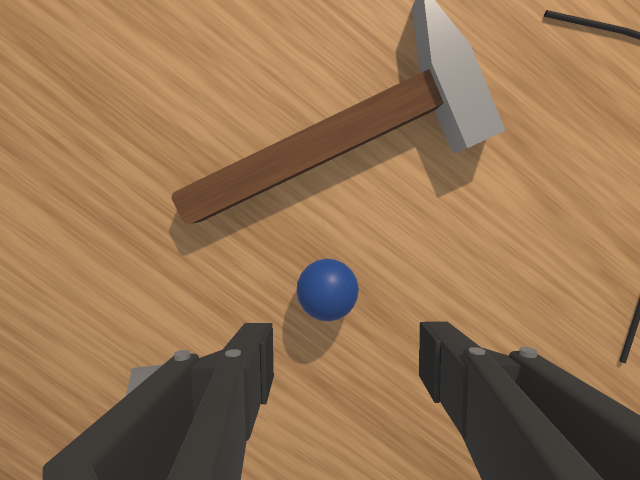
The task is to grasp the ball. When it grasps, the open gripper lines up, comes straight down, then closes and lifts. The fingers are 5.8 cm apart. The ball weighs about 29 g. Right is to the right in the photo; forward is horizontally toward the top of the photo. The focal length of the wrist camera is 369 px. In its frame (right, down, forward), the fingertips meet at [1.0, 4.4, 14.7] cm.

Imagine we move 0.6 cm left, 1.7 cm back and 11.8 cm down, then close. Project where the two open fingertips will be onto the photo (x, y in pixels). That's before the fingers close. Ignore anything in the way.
[286, 307] and [366, 306]

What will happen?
It's held firmly, and lifts cleanly.

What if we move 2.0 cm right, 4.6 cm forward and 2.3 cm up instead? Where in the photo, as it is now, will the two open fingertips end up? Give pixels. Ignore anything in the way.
[323, 241] and [502, 240]

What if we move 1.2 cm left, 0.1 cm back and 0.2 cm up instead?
[243, 352] and [390, 351]

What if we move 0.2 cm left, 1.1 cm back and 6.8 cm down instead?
[285, 322] and [384, 321]

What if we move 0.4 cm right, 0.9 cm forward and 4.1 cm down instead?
[291, 300] and [405, 299]

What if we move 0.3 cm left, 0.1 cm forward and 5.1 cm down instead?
[279, 309] and [387, 308]

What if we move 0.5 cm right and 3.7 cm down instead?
[292, 320] and [409, 319]

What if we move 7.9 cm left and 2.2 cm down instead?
[106, 330] and [233, 329]

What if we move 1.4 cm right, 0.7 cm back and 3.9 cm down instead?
[311, 331] and [426, 330]
